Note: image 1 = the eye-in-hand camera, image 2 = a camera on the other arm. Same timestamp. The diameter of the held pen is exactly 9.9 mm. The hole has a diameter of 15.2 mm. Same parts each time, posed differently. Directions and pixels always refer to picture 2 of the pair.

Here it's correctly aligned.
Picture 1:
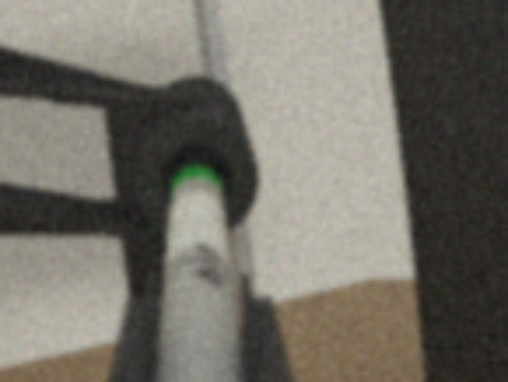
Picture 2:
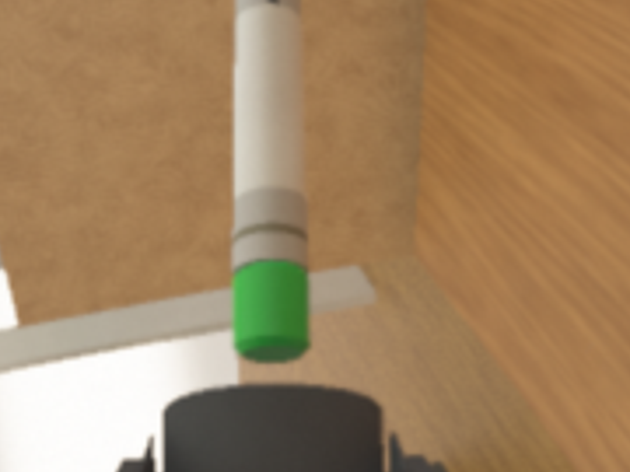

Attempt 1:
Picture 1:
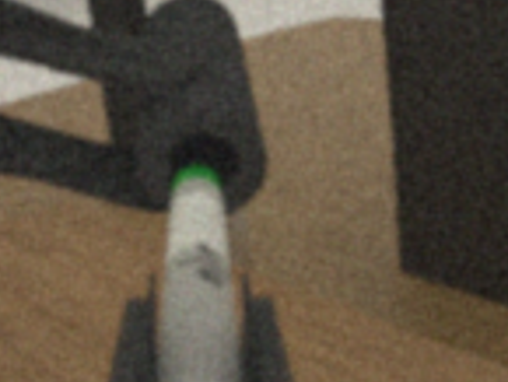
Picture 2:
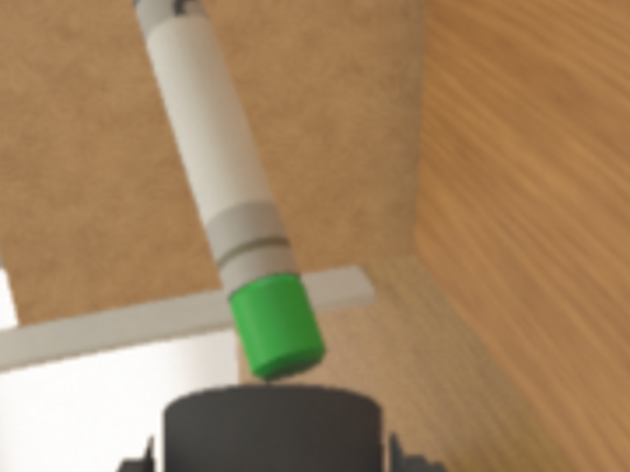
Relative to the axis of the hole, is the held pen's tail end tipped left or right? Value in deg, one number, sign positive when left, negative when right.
+17
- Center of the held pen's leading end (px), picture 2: (292, 370)
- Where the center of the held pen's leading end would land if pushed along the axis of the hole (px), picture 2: (292, 407)
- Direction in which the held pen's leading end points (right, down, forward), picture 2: [0.30, 0.93, -0.24]
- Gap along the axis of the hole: 5 mm

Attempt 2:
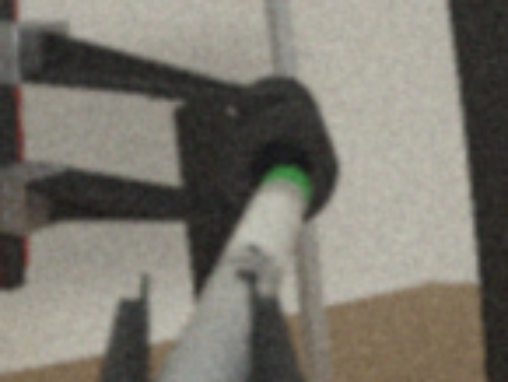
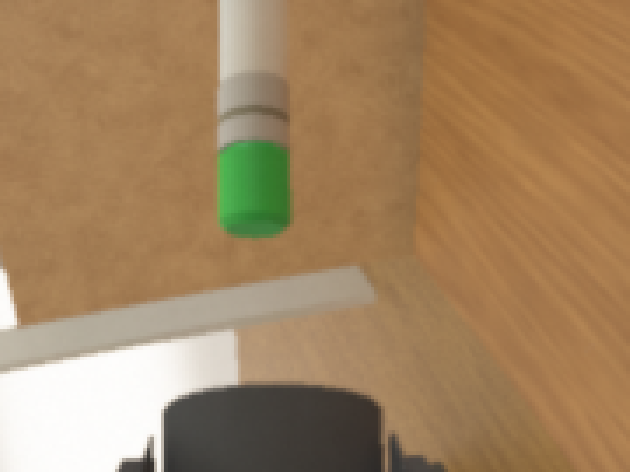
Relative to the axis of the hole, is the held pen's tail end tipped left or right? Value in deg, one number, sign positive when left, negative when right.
0
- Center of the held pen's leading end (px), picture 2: (254, 230)
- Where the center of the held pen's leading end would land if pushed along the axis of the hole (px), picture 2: (255, 412)
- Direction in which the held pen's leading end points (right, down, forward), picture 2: [0.00, 0.99, -0.15]
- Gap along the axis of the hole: 25 mm
